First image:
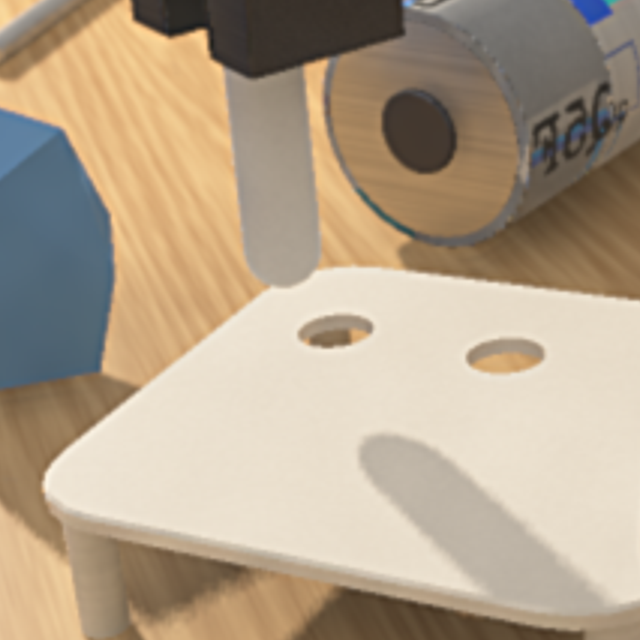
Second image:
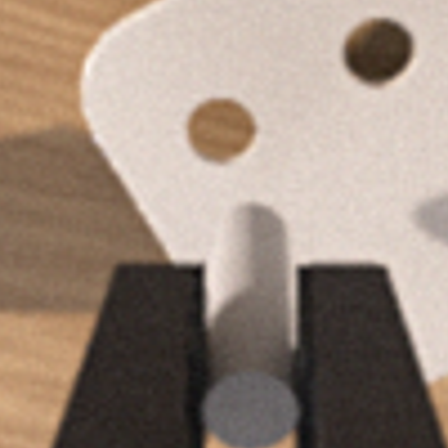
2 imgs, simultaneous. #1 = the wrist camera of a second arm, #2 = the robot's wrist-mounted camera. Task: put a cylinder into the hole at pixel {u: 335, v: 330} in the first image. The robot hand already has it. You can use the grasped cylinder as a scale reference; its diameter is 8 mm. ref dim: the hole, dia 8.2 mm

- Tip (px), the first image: (286, 283)
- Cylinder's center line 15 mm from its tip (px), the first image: (272, 147)
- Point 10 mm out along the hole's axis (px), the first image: (325, 244)
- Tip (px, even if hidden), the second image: (252, 223)
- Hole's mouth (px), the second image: (221, 131)
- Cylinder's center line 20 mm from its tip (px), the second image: (251, 312)
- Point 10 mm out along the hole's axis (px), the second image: (216, 166)
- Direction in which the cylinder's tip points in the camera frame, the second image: [-0.01, -0.43, 0.90]
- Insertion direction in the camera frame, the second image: [0.02, -0.43, 0.90]
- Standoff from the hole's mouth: 9.1 mm
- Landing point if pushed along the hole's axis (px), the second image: (254, 190)
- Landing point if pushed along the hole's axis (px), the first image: (296, 363)
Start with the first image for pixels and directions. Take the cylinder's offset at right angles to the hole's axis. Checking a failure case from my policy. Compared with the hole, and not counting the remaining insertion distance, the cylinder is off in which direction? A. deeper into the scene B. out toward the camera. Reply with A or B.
B
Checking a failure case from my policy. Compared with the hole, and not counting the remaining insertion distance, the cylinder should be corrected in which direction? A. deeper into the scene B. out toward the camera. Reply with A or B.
A
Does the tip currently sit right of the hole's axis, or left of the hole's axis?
Left
